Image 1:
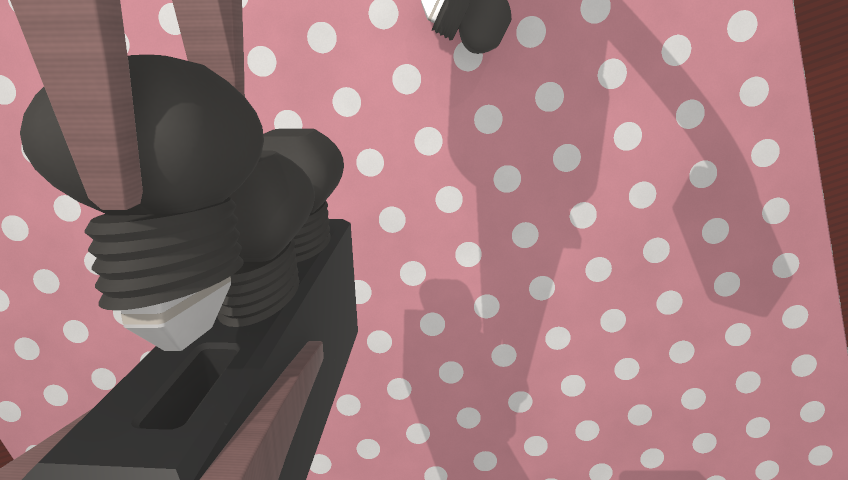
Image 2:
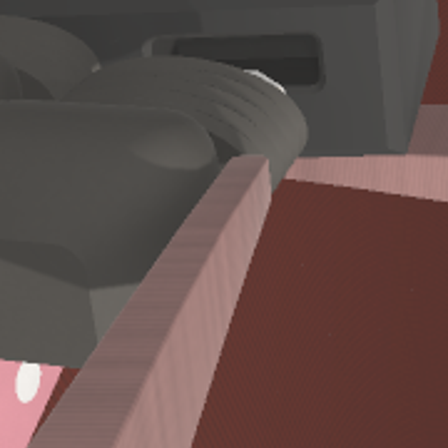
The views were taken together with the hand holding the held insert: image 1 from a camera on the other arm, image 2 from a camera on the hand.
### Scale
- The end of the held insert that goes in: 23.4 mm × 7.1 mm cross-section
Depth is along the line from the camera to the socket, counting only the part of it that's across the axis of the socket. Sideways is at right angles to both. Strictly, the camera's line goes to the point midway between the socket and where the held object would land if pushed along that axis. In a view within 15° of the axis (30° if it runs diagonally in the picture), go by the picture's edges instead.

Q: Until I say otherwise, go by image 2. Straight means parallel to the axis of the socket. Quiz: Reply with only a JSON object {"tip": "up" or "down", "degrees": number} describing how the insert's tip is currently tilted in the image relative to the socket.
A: {"tip": "up", "degrees": 3}

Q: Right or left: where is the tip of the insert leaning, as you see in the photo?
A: right

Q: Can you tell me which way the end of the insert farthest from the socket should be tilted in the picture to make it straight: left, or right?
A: Right

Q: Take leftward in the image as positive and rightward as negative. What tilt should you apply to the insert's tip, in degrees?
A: 9°

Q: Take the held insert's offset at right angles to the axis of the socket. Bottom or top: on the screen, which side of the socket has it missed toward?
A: top

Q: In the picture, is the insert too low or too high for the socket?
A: It's too high in the picture.

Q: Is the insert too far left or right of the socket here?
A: right

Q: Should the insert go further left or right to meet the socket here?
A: left
